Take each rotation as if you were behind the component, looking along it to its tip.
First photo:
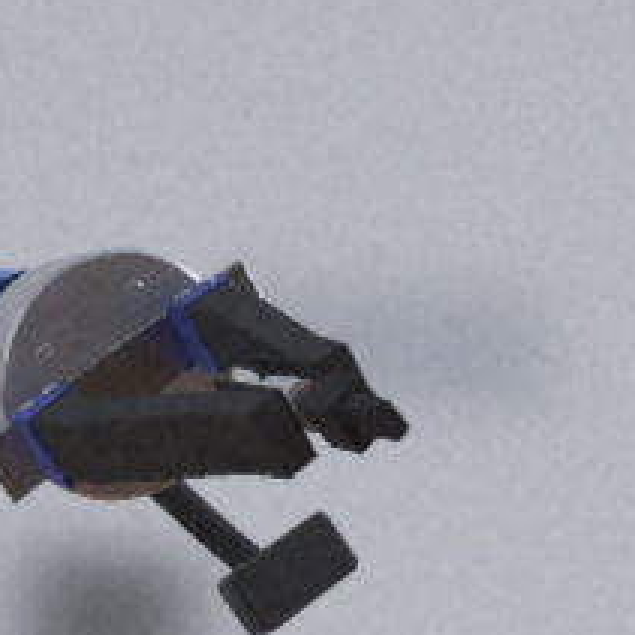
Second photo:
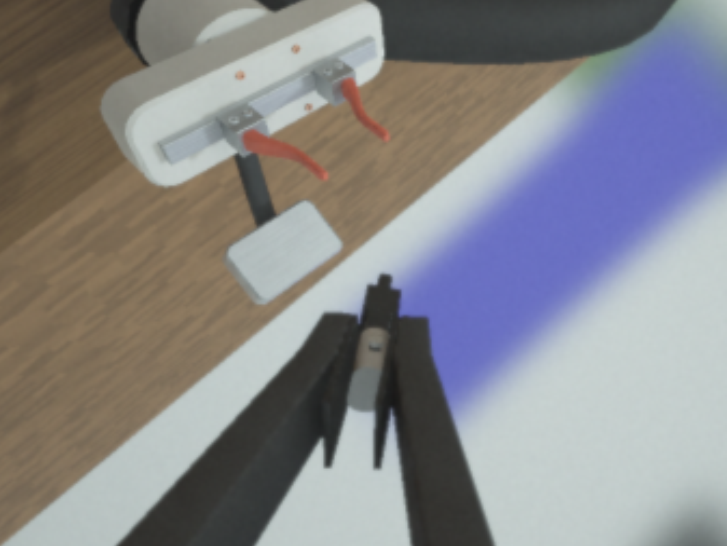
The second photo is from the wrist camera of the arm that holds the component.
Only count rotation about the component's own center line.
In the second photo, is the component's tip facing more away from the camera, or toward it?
away
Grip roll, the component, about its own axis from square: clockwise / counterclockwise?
clockwise
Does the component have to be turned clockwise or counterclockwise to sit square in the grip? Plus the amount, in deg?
counterclockwise, 10°
